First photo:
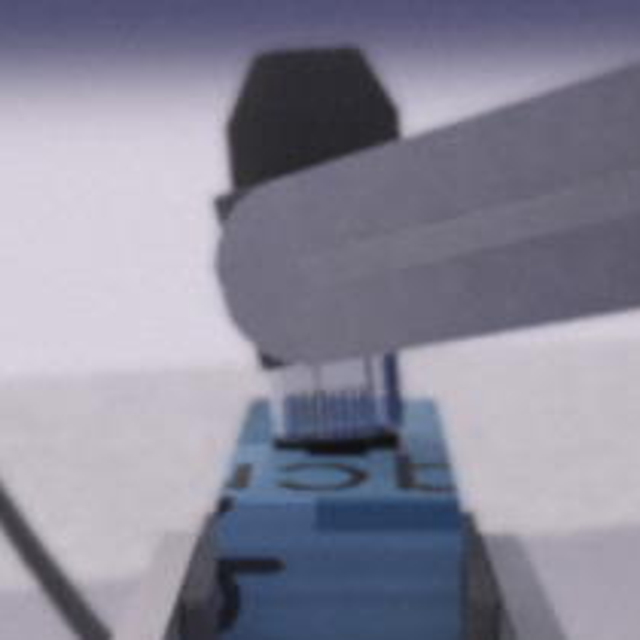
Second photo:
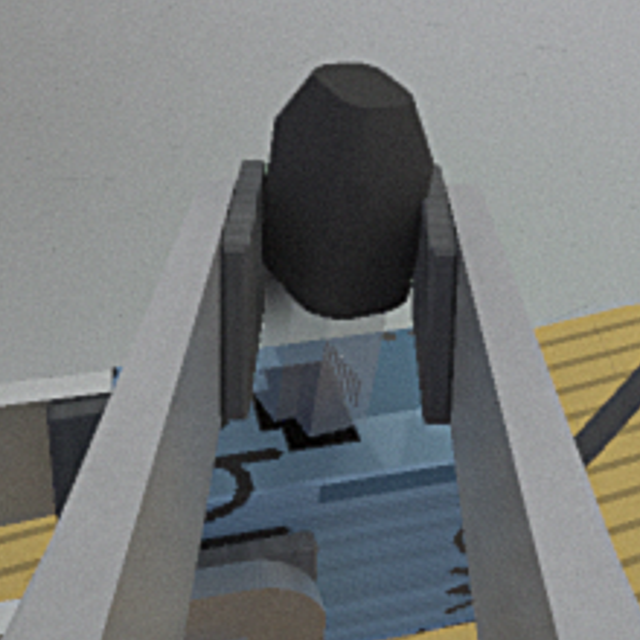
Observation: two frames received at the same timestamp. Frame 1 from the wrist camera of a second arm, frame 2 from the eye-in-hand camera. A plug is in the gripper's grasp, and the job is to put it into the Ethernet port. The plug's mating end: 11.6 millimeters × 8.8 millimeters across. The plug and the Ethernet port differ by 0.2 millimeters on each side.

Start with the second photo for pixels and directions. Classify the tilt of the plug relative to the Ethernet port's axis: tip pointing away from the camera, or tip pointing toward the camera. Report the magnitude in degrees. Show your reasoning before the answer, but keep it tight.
If it were straight, the plug would be seen about 47° from end-on
It's seen about 54° from end-on
Its tail end leans 54 - 47 = 7° away from the camera, so its tip points toward the camera
So: toward, 7°
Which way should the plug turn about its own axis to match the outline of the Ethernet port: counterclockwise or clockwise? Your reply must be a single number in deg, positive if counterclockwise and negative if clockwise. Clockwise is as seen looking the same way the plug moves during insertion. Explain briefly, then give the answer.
Across its tip, its midline runs from [273, 406] to [347, 389]
Matched to the Ethernet port, that would run from [269, 400] to [350, 395]
So it's rolled about 14° counterclockwise
So: -14
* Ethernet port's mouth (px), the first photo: [338, 441]
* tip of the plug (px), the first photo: [338, 432]
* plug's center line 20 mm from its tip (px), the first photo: [320, 225]
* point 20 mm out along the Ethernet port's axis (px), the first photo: [337, 234]
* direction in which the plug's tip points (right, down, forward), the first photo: [0.08, 0.99, 0.13]
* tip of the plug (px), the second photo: [310, 398]
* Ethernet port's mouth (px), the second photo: [310, 404]
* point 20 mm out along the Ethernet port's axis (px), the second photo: [319, 250]
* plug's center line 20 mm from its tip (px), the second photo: [338, 232]
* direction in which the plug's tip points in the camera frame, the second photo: [-0.14, 0.90, 0.40]
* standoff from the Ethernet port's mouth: 0.9 mm
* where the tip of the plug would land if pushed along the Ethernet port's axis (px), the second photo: [310, 404]
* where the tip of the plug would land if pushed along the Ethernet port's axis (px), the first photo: [338, 441]
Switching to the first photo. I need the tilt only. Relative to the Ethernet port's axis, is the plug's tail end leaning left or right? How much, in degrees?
left, 5°
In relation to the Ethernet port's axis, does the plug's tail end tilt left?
yes
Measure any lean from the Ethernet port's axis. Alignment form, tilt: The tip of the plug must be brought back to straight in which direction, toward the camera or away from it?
The tip must be brought back 7° away from the camera.
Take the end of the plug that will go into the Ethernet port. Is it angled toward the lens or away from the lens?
Toward the lens
